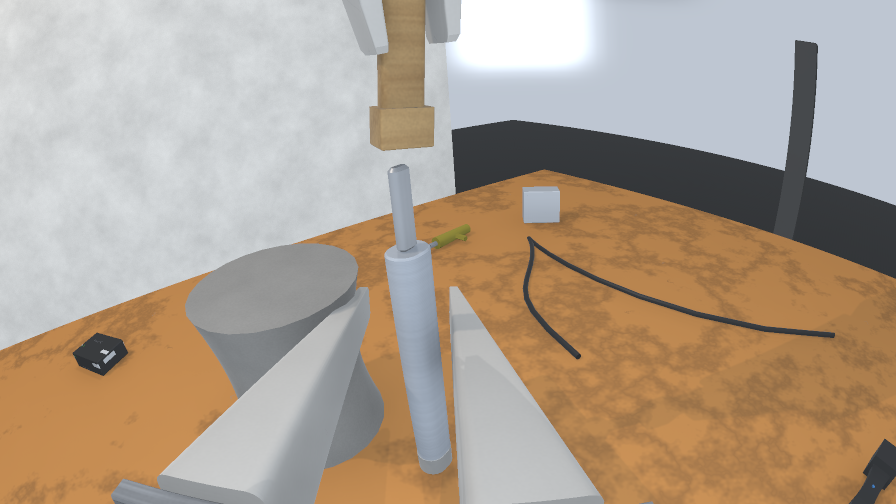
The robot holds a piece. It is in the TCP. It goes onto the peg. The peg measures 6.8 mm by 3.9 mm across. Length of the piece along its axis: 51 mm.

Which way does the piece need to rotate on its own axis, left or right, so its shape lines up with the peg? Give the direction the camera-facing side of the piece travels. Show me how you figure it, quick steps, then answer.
Across its lower end, its midline runs from (375, 147) to (426, 143)
Matched to the peg, that would run from (382, 149) to (419, 141)
So it's rolled about 29° left
Answer: right
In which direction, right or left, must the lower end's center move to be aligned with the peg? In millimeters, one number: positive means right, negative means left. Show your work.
Lower end at (401, 145), peg at (397, 166)
Gap along the axis ≈ 5.5 mm
Pushed straight on, it lands at (403, 165)
Its miss has a component of 5.6 px right
Scale that way ≈ 3.75 px/mm
Offset = 5.6 / 3.75 = 1.5 mm
Answer: -1.5
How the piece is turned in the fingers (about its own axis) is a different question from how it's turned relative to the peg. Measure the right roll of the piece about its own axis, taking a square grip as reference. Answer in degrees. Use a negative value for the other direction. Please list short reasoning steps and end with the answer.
Across its lower end, its midline runs from (375, 147) to (426, 143)
Square in the fingers, that would run from (375, 147) to (426, 143)
So it's rolled about 0°
Answer: 0
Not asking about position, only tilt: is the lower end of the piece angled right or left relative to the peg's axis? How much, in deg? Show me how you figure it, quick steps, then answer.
Lower end at (401, 145)
30 mm back along its center line: (401, 31)
If it were straight, that would be at (391, 31)
The difference has a component of 10.1 px right
At about 3.99 px/mm, that's 10.1 / 3.99 = 2.5 mm
Its upper end leans asin(2.5 / 30) = 5° that way, so its lower end points left
Answer: 5 deg left
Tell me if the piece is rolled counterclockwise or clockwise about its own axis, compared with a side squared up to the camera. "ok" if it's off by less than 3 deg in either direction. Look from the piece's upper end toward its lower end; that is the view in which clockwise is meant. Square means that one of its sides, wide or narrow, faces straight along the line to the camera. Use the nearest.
counterclockwise
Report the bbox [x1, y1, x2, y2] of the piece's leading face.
[369, 140, 435, 151]
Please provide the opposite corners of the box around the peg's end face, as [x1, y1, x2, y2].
[390, 163, 404, 168]
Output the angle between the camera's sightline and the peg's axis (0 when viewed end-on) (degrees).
77
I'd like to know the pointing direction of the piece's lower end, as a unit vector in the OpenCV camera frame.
[-0.01, 0.91, 0.41]
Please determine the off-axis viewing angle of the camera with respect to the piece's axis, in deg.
80
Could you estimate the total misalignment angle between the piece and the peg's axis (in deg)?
5
